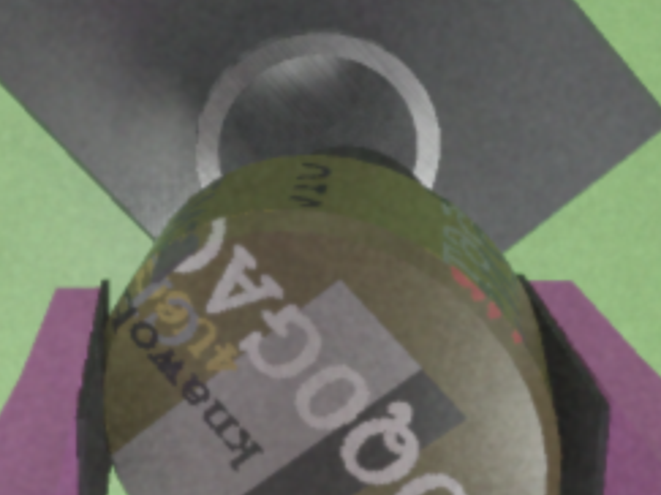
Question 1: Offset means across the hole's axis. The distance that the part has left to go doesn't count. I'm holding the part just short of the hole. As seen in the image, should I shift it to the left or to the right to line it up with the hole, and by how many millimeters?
To the left, 0.9 mm
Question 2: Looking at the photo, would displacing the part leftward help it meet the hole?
Yes
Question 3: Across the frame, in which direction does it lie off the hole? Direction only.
right
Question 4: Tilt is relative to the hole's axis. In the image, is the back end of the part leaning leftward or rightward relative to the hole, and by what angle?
Leftward, 14°
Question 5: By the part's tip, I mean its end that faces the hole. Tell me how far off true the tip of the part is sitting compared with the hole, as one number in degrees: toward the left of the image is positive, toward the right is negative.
-14°
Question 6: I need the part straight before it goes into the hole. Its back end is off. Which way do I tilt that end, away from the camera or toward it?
Away from the camera.
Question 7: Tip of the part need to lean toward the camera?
Yes
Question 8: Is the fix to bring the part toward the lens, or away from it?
Toward the lens, 3.1 mm.
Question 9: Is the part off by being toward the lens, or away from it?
Away from the lens, 3.1 mm.
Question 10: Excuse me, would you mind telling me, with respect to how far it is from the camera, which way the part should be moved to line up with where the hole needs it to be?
Nearer the camera
